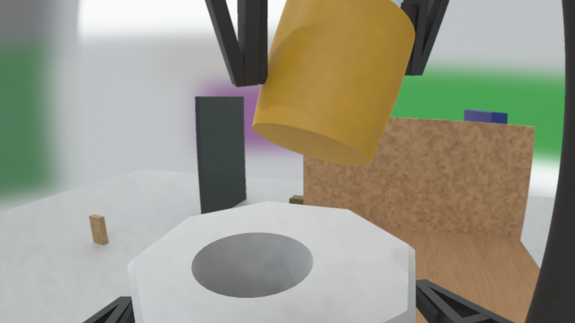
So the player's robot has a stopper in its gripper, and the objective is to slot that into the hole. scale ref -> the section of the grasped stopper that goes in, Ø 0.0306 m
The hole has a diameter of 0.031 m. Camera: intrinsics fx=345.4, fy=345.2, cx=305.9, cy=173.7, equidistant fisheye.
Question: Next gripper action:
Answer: Swing the stopper's rear end 19° to the left and 23° nearer to the camera, pivoting on its leading end. Shift the stopper 14.6 mm to the left and 2.9 mm further from the camera. Then guide it straight in.
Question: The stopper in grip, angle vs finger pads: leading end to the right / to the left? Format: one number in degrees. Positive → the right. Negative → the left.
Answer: -29
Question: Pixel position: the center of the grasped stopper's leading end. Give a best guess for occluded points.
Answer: (311, 146)
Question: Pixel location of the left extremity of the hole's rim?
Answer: (192, 260)
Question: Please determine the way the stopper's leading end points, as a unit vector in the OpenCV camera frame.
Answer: [-0.29, 0.95, -0.12]
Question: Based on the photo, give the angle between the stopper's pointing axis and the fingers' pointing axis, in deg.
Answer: 38
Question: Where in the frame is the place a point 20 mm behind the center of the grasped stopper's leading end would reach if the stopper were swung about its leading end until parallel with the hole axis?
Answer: (310, 52)
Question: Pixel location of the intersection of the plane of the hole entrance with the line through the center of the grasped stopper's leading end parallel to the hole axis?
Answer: (310, 264)
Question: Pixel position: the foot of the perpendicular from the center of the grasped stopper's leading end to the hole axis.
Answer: (243, 145)
